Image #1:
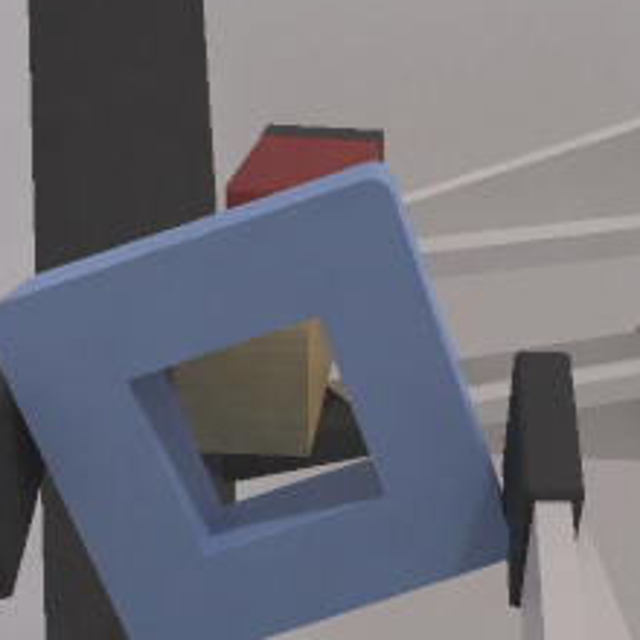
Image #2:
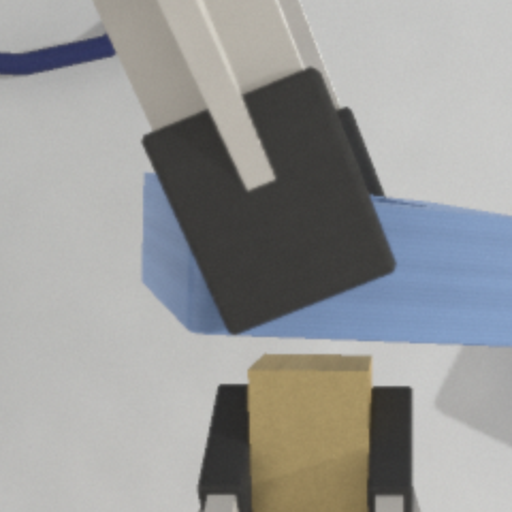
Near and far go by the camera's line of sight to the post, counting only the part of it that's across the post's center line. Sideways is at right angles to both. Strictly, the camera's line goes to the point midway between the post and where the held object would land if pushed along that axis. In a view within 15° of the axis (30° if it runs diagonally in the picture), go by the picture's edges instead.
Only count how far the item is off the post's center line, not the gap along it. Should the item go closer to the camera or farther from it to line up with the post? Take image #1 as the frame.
Farther

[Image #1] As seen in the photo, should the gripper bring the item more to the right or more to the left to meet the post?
It should bring it more to the left.

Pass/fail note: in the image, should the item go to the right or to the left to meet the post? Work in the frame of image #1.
To the left

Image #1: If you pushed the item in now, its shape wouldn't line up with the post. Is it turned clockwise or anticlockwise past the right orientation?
It's turned anticlockwise past it.

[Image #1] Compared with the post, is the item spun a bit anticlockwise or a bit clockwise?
anticlockwise

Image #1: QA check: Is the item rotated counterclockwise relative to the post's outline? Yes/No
Yes

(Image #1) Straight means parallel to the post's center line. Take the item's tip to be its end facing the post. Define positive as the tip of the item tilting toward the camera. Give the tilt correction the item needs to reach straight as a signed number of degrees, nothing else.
5.3

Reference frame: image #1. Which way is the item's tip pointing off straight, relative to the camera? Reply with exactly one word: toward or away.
away

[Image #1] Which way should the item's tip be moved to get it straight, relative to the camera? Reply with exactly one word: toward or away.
toward

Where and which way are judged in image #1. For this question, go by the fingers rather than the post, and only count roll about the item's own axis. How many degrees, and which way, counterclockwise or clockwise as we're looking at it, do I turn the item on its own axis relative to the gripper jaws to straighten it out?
20.9 degrees clockwise

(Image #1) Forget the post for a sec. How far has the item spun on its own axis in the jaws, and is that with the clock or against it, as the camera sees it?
20.9 degrees against the clock
